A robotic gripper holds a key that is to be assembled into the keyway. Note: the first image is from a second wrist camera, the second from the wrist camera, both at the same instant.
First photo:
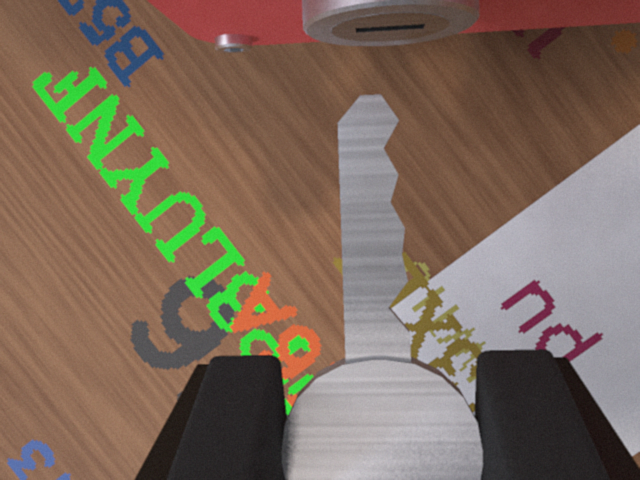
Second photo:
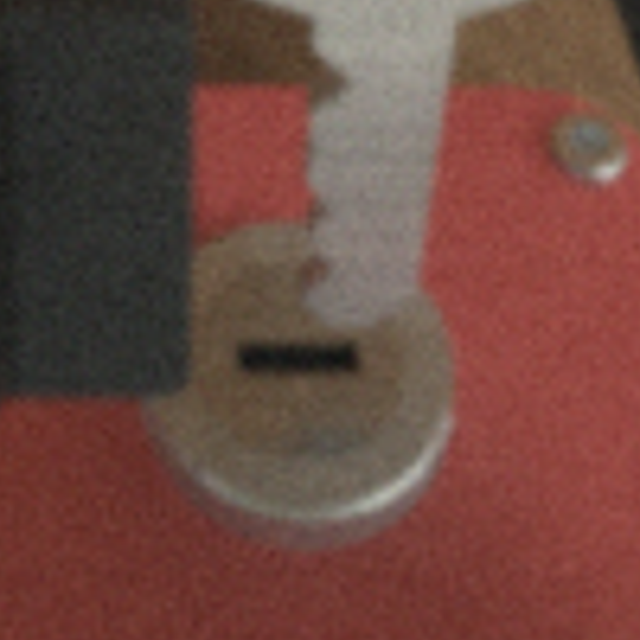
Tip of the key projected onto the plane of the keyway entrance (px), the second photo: [339, 379]
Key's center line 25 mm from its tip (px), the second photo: [376, 63]
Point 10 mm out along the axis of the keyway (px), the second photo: [306, 271]
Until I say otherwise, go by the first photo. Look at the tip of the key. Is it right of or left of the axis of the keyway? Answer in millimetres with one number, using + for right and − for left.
-2.5
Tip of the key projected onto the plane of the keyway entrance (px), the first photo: [368, 26]
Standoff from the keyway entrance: 7.9 mm
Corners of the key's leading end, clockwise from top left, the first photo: [360, 95], [380, 94], [380, 96], [360, 97]
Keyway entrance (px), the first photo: [389, 28]
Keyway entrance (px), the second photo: [298, 358]
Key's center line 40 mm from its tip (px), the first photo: [380, 432]
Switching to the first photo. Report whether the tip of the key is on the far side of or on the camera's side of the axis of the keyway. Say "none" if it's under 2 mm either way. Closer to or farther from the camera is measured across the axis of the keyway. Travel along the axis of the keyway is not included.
none
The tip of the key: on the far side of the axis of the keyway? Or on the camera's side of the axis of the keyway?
Camera's side
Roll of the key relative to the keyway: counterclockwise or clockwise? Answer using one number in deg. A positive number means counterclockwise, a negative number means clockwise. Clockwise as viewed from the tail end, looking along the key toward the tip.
0
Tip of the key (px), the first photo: [370, 96]
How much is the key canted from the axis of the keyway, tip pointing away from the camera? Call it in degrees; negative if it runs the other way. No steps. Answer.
0
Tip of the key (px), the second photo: [346, 311]
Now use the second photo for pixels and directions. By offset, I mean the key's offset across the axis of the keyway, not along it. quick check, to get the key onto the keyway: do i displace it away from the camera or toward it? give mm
away from the camera, 0.9 mm
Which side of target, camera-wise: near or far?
Near.
